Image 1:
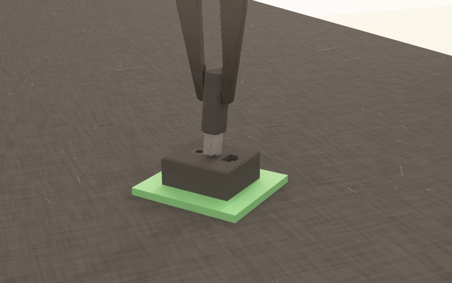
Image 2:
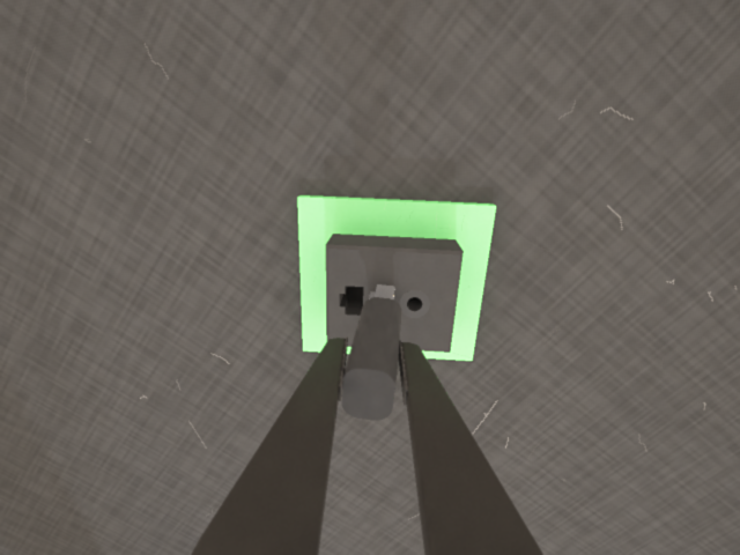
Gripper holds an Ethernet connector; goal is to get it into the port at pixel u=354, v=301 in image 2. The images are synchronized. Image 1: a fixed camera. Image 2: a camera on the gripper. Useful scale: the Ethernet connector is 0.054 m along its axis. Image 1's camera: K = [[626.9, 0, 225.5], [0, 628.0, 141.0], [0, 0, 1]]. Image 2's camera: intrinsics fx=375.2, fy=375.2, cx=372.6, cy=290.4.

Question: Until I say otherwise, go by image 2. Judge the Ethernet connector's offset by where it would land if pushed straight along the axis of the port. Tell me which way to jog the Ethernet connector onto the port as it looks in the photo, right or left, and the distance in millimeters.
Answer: Left, 11.4 millimeters
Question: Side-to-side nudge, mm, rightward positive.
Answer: -11.4 mm
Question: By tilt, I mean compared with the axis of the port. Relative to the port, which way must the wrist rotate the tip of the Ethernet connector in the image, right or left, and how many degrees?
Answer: Left, 3 degrees
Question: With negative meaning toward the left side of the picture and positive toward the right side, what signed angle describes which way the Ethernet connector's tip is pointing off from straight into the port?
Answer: +3°
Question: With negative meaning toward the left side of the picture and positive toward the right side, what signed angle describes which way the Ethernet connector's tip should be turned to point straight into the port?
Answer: -3°
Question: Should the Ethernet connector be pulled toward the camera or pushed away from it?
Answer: pushed
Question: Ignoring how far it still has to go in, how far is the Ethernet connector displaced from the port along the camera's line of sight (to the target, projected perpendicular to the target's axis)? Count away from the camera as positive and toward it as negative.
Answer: -3.7 mm
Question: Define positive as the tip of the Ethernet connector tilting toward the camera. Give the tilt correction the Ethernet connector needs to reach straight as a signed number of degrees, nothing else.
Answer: -4
